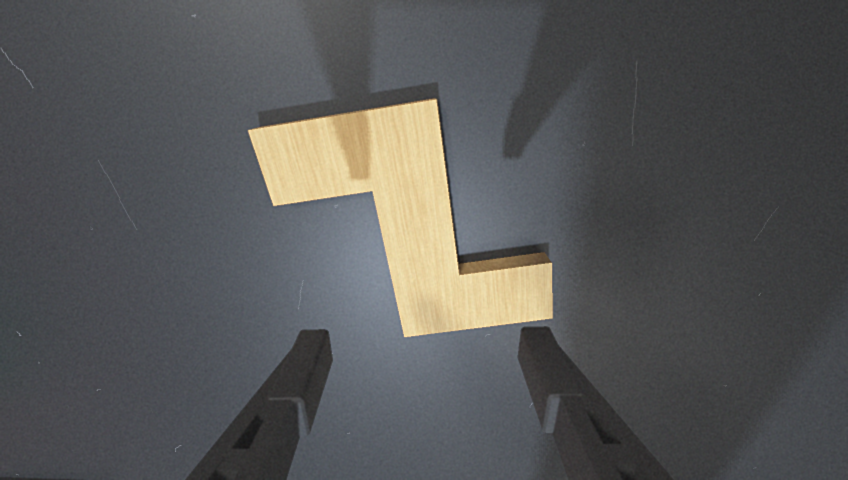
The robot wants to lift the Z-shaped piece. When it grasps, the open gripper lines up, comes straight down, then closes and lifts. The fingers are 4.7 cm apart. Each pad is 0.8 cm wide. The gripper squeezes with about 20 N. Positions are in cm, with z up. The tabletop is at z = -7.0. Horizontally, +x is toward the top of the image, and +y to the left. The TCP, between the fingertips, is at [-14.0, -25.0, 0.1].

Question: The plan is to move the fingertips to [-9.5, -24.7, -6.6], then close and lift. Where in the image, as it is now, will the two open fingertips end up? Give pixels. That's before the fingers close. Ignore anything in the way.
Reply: [351, 127] and [478, 125]

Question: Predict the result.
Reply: A finger hits the Z-shaped piece on the way in.
